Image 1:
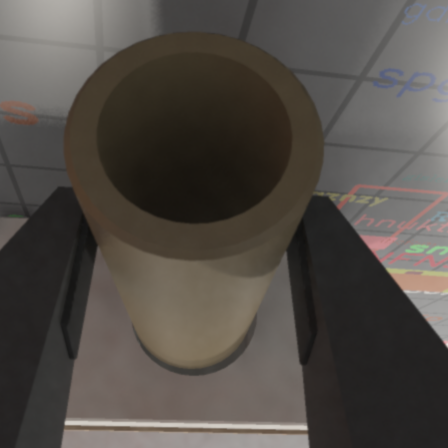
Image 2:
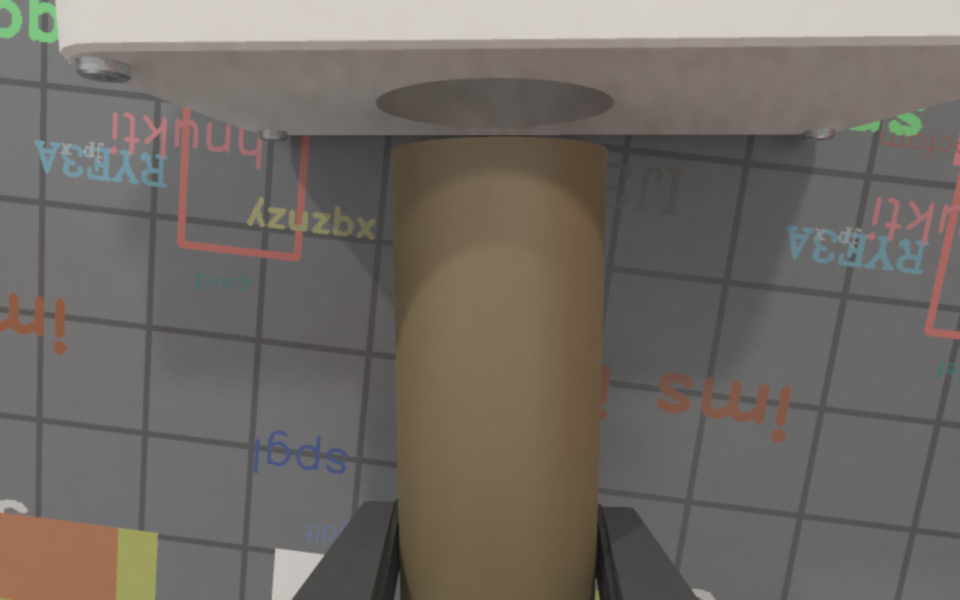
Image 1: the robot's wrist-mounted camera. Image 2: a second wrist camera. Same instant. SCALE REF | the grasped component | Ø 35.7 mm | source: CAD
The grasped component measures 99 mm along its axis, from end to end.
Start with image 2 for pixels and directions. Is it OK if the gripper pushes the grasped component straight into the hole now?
Yes. It's lined up and straight, so slide it straight in.
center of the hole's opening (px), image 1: [194, 311]
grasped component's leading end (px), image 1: [192, 308]
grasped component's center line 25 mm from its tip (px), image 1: [192, 285]
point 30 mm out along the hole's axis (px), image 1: [195, 284]
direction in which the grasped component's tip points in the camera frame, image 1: [-0.04, 0.34, 0.94]
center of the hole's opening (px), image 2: [494, 107]
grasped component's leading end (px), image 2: [498, 152]
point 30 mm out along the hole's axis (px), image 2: [492, 285]
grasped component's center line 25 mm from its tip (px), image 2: [498, 300]
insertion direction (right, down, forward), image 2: [0.00, -0.99, -0.13]
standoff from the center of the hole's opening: 7.5 mm
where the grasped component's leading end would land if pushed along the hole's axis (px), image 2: [499, 106]
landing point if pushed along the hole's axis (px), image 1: [191, 314]
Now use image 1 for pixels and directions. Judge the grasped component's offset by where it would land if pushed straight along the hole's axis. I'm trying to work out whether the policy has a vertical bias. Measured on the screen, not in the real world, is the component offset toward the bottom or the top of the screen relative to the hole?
Bottom
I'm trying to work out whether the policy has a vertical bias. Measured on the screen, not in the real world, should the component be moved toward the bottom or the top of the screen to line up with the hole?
Top
